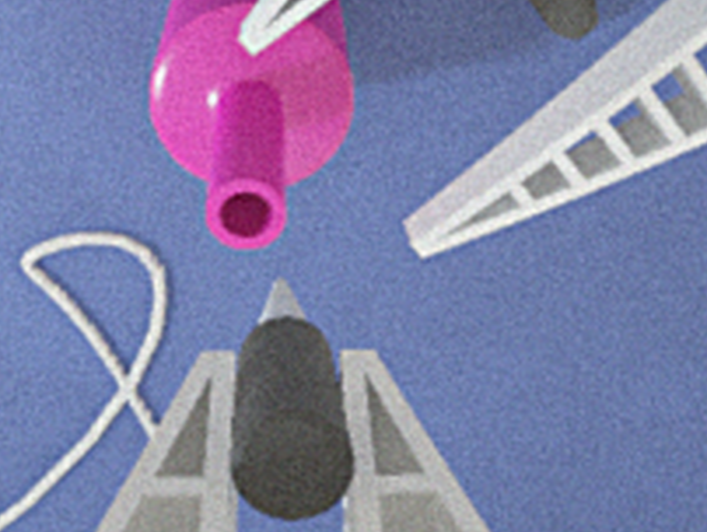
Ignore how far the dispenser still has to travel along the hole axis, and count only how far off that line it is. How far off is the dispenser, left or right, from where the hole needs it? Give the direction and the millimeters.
7 mm right
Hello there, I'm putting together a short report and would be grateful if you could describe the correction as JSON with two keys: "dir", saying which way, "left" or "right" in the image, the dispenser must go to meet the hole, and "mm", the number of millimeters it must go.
{"dir": "left", "mm": 7}
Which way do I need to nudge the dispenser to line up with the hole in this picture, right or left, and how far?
Left, 7 mm
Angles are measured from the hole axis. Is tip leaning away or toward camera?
away
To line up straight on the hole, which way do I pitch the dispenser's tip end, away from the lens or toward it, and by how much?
Toward the lens, 21°
